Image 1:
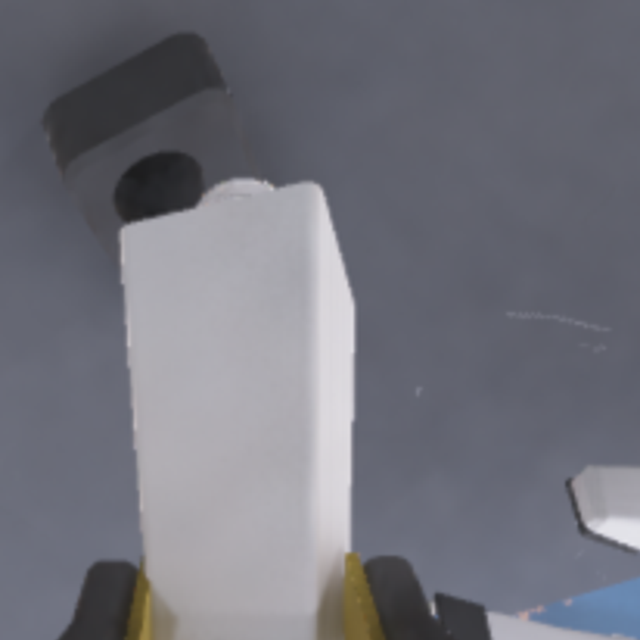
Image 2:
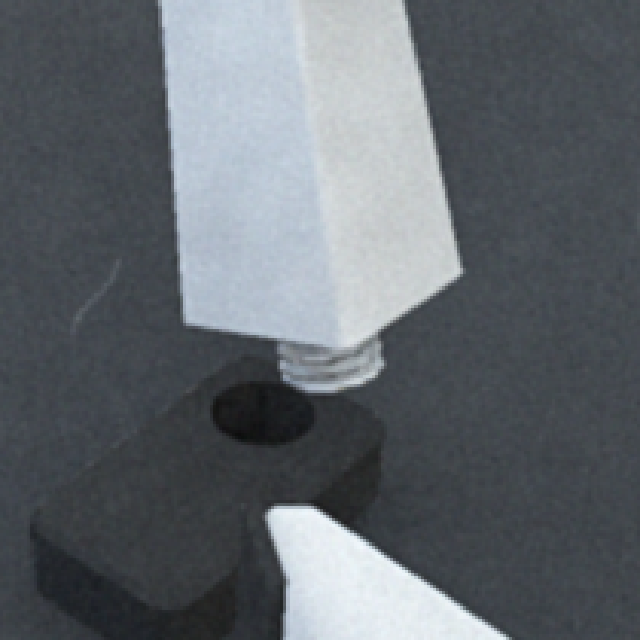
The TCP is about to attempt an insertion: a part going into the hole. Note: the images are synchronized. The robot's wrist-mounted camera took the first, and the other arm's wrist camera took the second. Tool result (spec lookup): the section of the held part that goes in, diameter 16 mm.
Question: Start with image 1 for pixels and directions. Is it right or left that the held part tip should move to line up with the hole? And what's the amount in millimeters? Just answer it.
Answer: left, 12 mm

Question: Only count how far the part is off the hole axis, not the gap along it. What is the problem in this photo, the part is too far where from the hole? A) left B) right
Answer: B

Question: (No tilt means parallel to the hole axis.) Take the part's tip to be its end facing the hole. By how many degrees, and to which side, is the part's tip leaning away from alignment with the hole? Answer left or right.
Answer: 17 degrees, right

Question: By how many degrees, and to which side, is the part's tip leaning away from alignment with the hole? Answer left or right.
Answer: 17 degrees, right

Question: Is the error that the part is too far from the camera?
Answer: No

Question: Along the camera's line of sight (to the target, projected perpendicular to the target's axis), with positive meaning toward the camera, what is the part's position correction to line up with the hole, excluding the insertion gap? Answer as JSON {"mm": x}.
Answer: {"mm": -2}
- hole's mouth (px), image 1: (159, 191)
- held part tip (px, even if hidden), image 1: (242, 212)
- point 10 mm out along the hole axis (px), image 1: (177, 234)
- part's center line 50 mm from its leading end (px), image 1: (248, 477)
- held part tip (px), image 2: (332, 372)
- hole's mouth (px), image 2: (262, 413)
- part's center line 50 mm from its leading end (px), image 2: (287, 60)
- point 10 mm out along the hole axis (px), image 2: (265, 365)
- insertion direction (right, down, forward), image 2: [0.04, 0.81, 0.58]
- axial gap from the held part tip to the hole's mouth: 14 mm
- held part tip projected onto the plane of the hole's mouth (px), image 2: (326, 438)
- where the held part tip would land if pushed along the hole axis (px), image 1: (216, 154)

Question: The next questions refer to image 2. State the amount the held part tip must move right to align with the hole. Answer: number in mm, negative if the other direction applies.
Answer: -11

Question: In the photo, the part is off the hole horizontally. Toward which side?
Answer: The right side
